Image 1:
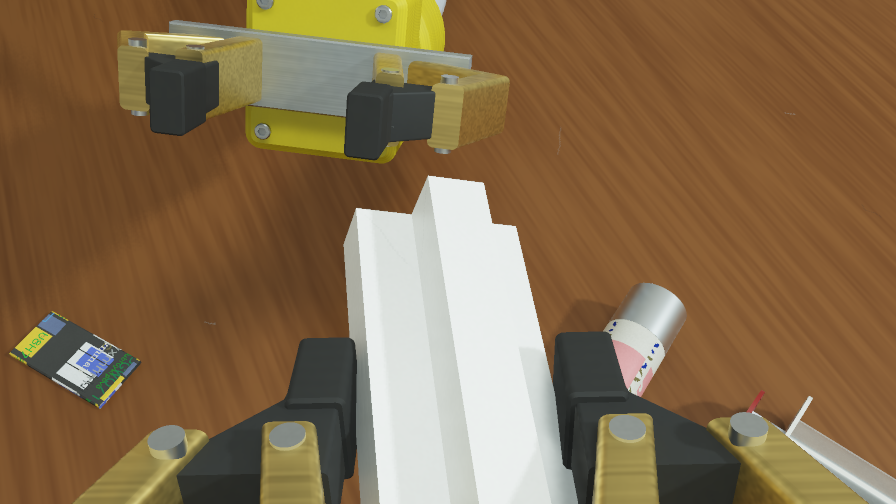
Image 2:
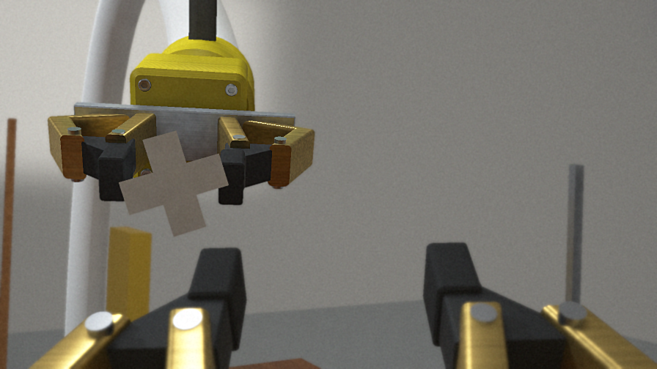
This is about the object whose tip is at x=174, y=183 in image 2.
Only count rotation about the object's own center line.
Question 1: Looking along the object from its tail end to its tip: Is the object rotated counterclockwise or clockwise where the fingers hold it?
clockwise
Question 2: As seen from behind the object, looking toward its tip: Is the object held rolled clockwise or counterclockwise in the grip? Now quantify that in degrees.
clockwise, 19°
